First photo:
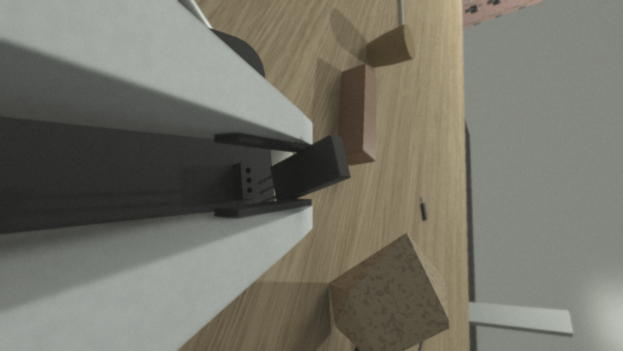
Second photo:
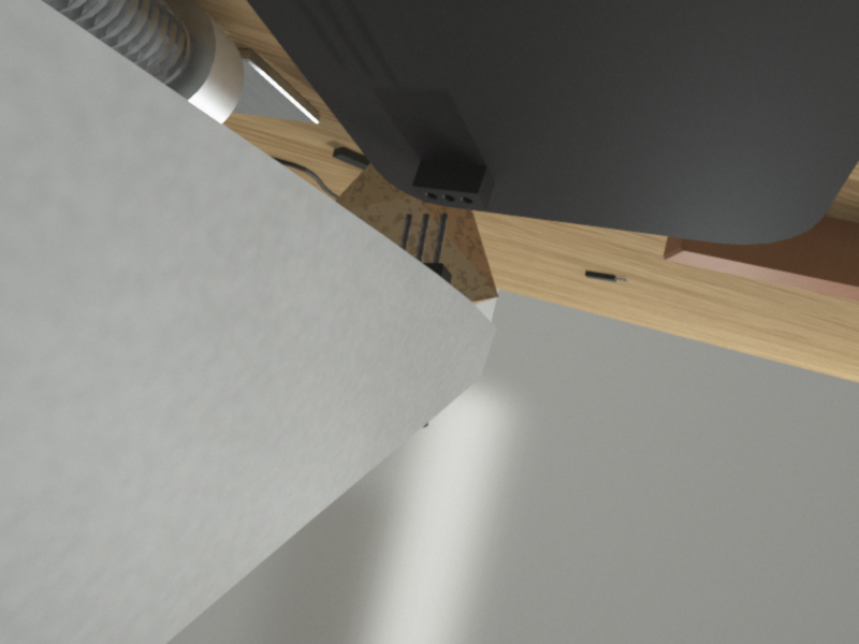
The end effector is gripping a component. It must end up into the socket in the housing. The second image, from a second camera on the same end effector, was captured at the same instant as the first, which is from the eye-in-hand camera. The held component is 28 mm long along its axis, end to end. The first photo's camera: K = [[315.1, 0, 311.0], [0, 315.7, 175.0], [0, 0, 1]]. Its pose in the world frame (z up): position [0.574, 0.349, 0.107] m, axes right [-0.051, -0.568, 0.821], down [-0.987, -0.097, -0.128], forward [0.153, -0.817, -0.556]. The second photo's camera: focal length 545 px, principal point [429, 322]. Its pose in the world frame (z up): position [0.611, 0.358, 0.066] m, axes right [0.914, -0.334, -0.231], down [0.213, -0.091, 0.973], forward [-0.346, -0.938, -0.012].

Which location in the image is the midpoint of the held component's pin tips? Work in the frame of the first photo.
[260, 193]
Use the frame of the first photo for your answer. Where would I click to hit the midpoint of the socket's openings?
[249, 180]
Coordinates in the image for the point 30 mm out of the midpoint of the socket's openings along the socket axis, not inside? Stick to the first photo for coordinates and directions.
[336, 161]
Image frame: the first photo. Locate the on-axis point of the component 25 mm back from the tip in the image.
[330, 161]
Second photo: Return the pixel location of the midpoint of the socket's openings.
[448, 198]
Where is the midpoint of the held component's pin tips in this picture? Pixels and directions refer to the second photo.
[426, 215]
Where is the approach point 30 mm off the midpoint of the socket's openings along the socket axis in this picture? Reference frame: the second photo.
[372, 421]
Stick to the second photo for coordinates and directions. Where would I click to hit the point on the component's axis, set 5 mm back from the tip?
[420, 248]
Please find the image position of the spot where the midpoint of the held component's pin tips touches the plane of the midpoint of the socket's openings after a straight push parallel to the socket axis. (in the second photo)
[430, 203]
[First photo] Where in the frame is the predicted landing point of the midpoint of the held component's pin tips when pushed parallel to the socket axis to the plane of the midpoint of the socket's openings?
[257, 193]
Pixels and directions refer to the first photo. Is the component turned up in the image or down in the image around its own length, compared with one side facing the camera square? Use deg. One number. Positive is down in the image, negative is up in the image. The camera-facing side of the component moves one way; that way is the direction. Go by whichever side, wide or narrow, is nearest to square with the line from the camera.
-18.3
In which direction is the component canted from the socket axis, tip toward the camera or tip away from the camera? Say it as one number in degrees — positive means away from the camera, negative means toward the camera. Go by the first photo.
-1.3
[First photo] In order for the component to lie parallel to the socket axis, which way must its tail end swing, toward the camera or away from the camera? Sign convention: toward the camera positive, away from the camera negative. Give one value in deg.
1.3
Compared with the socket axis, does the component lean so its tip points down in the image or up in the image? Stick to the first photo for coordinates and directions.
Down
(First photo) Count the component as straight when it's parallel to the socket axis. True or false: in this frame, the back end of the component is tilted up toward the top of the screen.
True
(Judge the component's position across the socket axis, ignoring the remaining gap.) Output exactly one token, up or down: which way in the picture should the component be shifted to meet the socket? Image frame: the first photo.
up
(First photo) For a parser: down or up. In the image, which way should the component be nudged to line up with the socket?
up
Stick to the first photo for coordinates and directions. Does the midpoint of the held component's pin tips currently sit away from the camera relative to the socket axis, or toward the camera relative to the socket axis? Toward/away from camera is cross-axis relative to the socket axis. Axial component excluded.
Away
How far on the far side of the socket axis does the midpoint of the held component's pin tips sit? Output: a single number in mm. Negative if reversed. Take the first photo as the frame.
1.6
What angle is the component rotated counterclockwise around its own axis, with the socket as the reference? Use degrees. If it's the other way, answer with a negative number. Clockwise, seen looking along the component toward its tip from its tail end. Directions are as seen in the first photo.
0.2
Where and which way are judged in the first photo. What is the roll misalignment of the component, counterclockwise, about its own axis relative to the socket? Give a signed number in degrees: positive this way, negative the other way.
0.2
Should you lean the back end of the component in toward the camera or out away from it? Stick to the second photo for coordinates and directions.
away
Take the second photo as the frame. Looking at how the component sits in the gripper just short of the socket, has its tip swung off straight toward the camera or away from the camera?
Its tip has swung 4.4° away from the camera.
